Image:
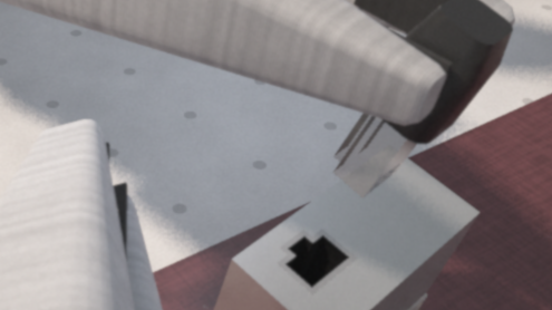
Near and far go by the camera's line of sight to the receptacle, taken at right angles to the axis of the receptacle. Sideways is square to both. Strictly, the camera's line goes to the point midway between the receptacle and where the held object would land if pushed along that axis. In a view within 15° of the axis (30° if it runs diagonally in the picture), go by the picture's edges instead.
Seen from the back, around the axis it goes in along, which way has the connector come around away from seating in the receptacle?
Counterclockwise
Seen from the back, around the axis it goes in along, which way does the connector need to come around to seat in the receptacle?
Clockwise
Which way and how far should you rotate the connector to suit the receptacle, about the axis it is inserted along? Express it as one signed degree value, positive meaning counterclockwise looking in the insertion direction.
-2.9°
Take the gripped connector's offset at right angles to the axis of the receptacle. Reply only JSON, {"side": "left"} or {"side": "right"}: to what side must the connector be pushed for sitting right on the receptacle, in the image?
{"side": "left"}
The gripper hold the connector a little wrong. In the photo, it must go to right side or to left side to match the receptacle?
Left side
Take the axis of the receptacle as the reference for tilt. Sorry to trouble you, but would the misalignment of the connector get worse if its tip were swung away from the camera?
No
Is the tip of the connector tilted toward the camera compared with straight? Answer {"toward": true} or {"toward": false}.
{"toward": true}
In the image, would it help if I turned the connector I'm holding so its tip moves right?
Yes
